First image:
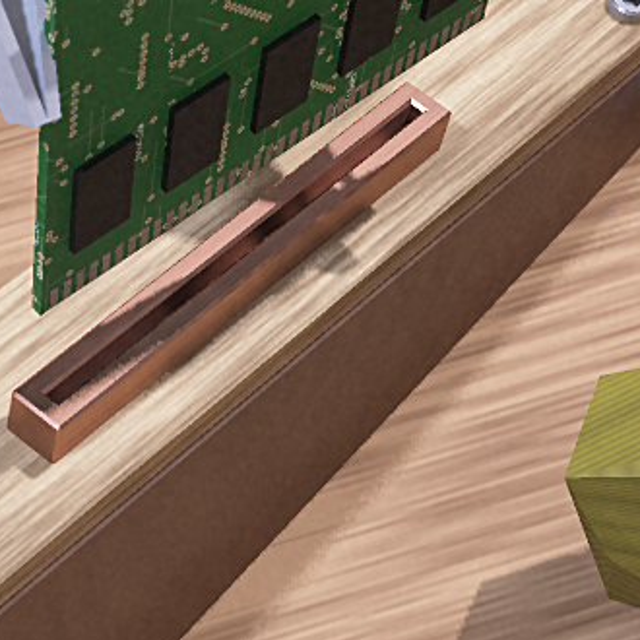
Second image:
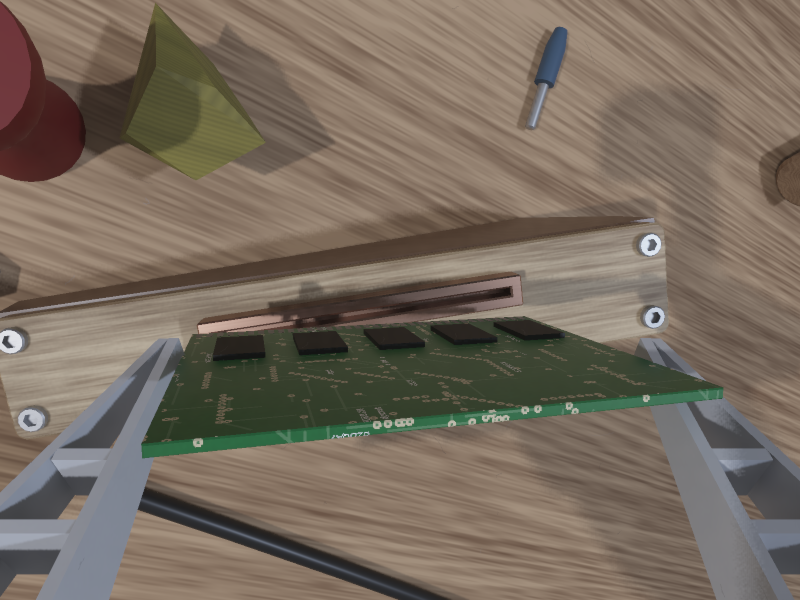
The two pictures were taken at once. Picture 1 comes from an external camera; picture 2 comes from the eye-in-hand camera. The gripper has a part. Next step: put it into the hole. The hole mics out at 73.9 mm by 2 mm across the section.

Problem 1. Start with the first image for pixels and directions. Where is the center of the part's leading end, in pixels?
[266, 158]
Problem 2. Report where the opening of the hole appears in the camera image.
[245, 242]
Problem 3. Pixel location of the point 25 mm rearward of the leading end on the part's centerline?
[289, 20]
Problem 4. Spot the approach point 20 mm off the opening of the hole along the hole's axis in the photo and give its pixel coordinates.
[274, 130]
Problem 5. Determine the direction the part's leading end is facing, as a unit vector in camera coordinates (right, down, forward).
[-0.07, 0.48, 0.87]
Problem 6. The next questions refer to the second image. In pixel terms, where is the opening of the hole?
[365, 314]
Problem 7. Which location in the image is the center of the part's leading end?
[370, 327]
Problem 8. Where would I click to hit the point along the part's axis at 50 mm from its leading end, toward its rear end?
[445, 395]
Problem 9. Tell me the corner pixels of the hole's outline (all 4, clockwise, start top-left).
[216, 333], [506, 288], [507, 296], [217, 341]
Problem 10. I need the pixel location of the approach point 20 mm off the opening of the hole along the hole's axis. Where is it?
[371, 332]
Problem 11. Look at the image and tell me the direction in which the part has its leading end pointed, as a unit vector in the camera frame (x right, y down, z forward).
[-0.25, -0.14, 0.96]
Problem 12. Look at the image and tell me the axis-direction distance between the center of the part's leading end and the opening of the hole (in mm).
15.3 mm
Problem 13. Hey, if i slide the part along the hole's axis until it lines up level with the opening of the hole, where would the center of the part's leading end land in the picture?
[365, 314]
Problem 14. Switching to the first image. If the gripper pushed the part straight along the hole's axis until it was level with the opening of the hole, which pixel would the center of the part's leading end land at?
[245, 242]
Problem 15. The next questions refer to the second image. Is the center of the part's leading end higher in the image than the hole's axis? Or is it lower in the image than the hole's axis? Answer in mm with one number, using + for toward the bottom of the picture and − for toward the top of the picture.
0.0
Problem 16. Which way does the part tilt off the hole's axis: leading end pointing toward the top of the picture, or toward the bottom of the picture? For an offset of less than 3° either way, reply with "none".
none
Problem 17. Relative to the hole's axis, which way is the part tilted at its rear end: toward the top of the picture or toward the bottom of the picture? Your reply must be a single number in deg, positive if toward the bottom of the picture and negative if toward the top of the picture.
-1
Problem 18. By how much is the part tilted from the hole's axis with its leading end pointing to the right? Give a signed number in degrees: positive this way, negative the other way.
-7
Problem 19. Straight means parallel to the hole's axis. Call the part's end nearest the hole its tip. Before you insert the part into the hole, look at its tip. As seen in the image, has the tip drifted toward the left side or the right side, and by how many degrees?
The left side, 7 degrees
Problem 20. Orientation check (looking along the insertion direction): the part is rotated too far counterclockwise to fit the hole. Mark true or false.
False
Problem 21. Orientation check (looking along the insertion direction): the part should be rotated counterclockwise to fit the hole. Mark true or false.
True
